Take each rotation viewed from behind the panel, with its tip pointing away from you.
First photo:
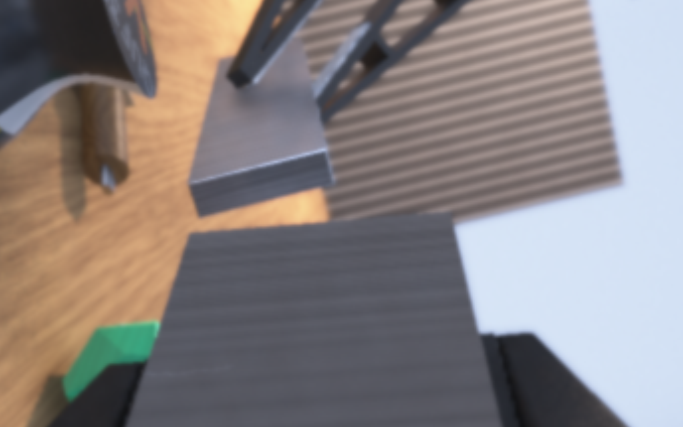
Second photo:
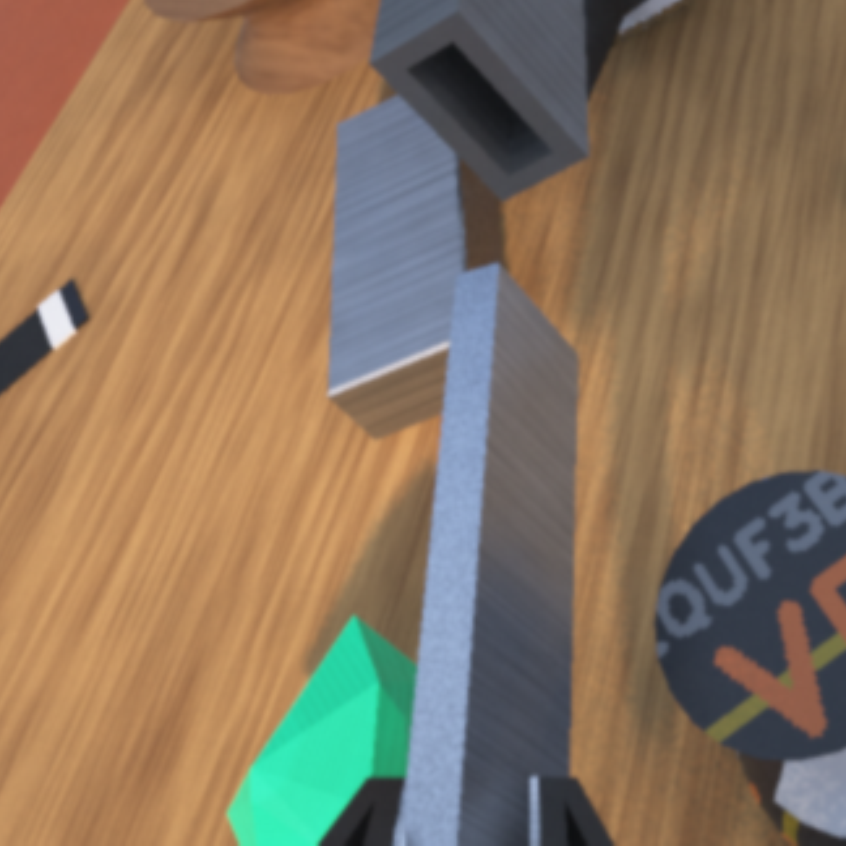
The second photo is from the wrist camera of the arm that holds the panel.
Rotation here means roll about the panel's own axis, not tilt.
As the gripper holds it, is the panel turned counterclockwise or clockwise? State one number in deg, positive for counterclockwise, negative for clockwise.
28

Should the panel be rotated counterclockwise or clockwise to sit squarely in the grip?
Clockwise

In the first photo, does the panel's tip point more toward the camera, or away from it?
Toward

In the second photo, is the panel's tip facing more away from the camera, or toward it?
Away
